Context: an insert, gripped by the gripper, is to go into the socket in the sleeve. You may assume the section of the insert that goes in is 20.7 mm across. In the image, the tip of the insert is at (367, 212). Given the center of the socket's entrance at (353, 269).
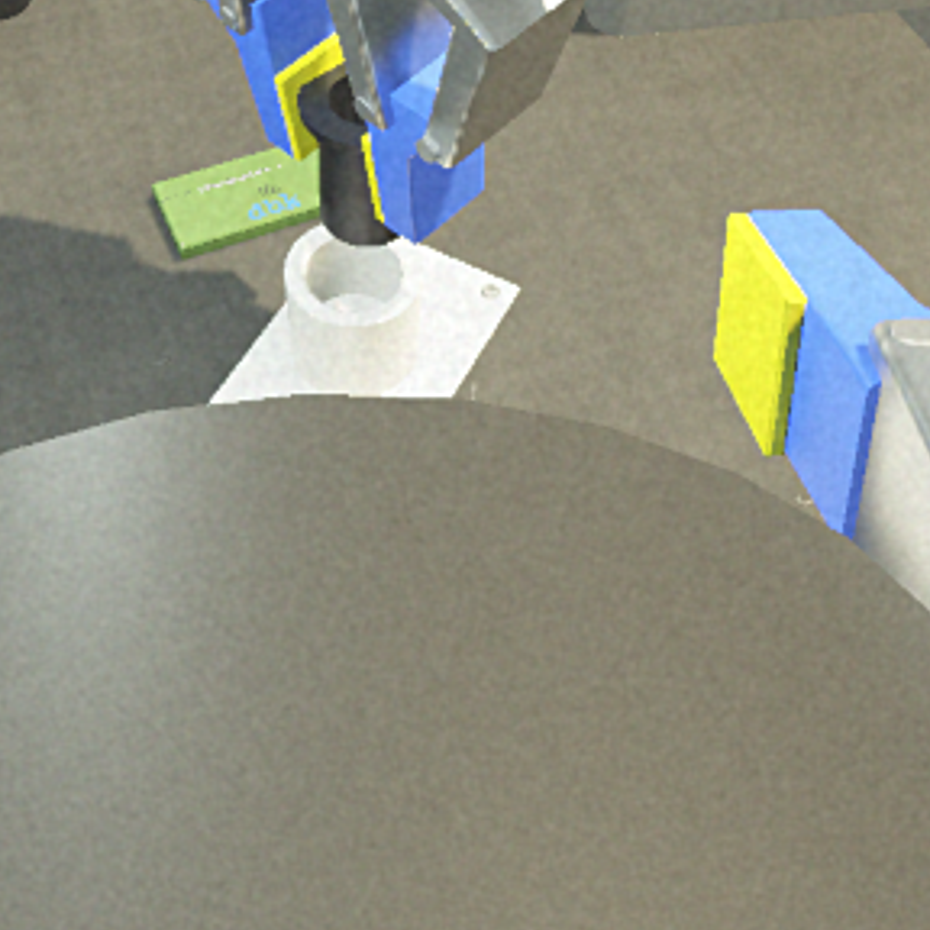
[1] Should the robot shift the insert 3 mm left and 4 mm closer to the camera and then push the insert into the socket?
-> Not yet. Tilt the insert's back end 3.2 deg closer to the camera, pivoting on its bottom. Then make that move, and guide it straight in.
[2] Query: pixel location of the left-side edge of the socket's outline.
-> (304, 269)
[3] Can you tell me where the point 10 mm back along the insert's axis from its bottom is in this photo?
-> (368, 178)
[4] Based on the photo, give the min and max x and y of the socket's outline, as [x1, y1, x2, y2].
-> [304, 232, 402, 308]
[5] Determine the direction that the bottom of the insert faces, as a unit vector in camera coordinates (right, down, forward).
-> [-0.02, 0.62, 0.78]
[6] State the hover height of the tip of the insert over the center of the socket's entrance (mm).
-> 14 mm
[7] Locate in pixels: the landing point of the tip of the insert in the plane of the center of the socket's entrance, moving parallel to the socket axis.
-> (367, 254)
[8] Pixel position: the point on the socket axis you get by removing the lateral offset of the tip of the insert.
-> (353, 227)
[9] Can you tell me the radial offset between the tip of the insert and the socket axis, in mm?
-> 5 mm
